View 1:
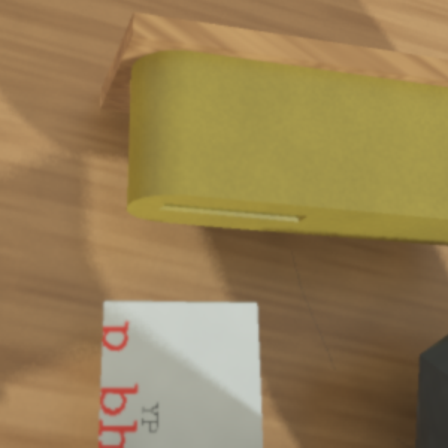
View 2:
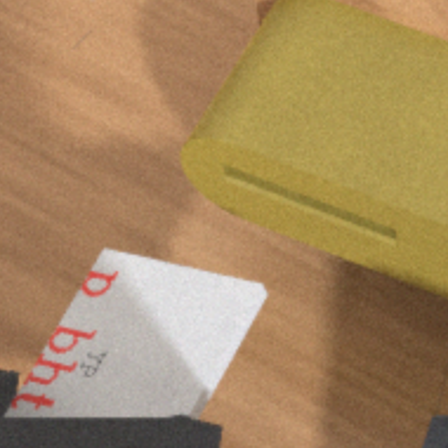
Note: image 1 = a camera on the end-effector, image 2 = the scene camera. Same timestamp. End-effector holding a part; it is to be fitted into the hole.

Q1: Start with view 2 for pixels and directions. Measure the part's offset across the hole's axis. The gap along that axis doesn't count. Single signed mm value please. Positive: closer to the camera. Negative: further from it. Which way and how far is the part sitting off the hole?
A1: -4
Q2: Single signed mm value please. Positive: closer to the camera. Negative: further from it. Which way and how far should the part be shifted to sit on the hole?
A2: 4
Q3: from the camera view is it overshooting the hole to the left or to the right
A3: to the left
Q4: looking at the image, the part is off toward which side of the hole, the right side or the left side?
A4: the left side
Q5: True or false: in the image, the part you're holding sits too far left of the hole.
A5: True
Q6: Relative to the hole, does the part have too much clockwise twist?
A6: No.
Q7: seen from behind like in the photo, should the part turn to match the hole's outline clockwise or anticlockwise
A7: clockwise
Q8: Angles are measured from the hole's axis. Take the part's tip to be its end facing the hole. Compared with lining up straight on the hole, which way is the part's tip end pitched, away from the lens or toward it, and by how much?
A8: Toward the lens, 2.2°
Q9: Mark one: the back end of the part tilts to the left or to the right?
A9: right
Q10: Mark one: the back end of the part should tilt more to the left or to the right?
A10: left
